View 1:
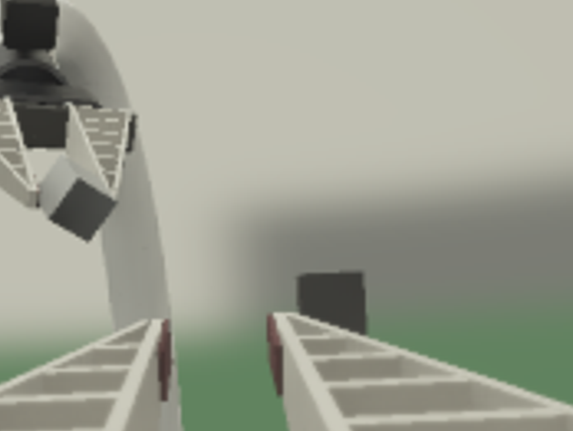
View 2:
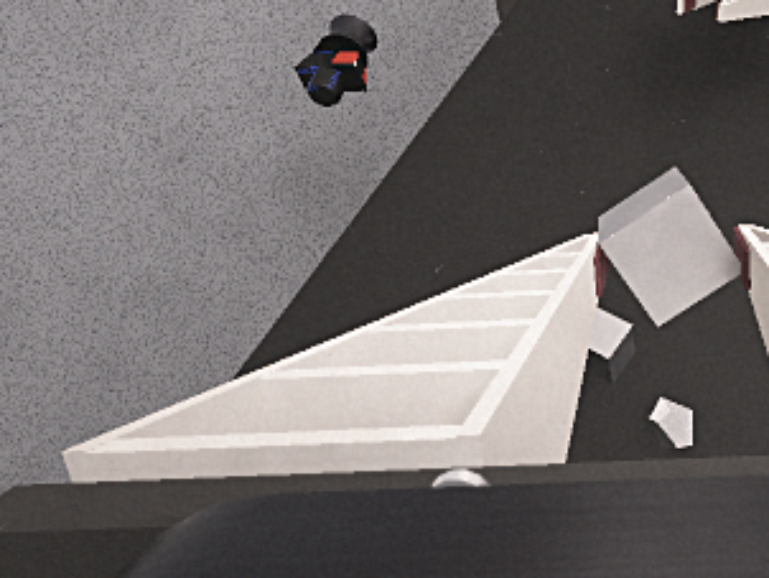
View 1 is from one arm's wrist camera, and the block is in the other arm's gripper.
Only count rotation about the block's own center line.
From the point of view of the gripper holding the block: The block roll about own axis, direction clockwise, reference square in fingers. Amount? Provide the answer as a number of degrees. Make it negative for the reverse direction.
-30
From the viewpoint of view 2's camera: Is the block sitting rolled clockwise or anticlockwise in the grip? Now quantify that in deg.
anticlockwise, 30 degrees
